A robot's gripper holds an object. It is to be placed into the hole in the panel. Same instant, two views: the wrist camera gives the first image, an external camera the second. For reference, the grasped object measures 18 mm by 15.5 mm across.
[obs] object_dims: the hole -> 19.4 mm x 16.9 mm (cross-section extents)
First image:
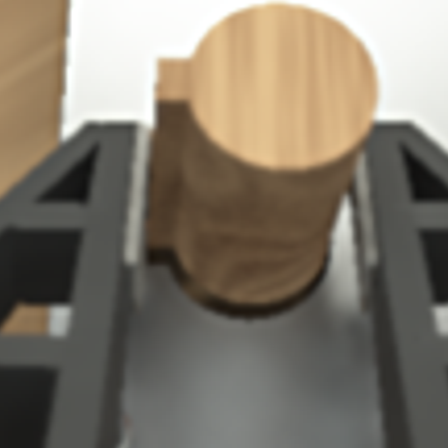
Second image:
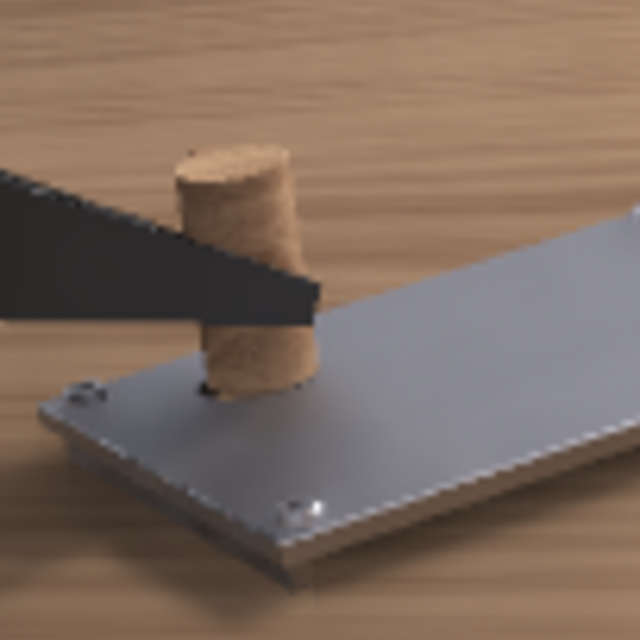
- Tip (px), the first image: (251, 231)
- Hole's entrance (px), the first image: (248, 240)
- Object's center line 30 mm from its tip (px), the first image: (283, 84)
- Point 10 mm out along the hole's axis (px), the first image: (252, 202)
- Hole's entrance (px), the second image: (257, 378)
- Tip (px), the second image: (263, 373)
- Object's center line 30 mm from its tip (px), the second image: (231, 167)
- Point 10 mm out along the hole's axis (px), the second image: (243, 310)
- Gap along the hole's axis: 0.6 mm
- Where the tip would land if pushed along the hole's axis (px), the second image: (263, 377)
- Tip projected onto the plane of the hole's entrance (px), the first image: (251, 233)
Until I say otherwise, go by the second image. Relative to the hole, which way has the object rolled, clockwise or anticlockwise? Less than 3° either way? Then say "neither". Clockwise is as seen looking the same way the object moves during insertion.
neither
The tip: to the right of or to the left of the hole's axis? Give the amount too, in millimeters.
Right, 0.9 mm
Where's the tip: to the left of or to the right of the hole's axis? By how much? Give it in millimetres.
Right, 0.9 mm
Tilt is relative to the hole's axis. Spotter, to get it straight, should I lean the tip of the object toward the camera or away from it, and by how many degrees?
Toward the camera, 1.8°
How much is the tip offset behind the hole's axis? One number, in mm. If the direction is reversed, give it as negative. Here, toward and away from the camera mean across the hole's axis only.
0.0
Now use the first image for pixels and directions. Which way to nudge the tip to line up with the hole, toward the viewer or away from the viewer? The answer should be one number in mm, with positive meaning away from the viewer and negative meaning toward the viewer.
-0.9
